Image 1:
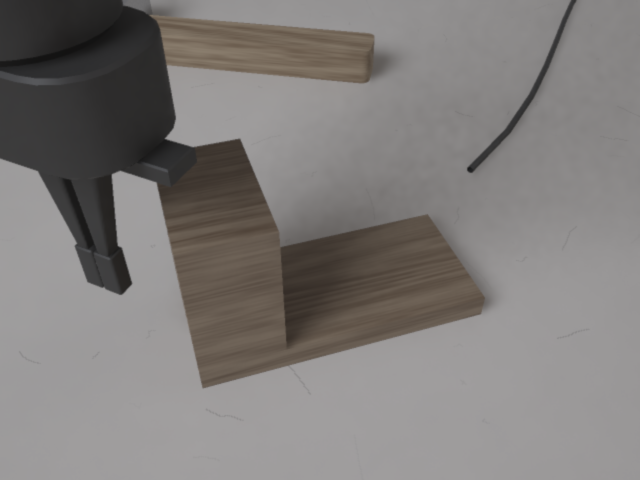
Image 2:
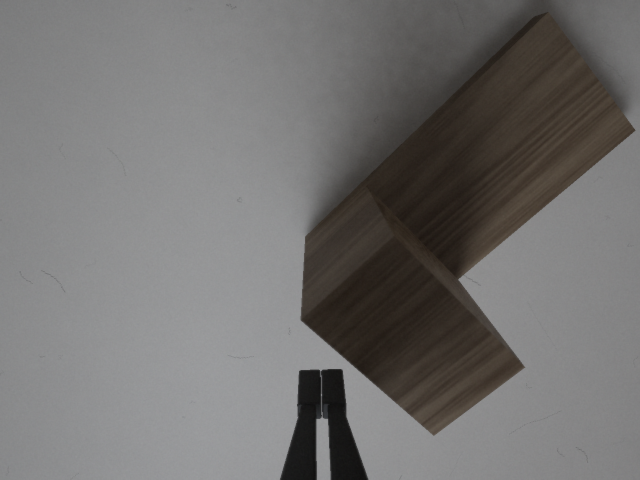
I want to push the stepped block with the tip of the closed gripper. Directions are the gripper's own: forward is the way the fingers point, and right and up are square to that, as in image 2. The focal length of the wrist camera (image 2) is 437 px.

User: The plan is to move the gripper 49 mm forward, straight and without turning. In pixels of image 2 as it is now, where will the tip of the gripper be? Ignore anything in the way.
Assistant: (319, 313)

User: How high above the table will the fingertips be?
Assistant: -5 mm

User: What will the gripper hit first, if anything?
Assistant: The stepped block

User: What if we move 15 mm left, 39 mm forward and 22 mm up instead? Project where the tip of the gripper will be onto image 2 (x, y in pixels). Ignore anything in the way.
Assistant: (284, 281)
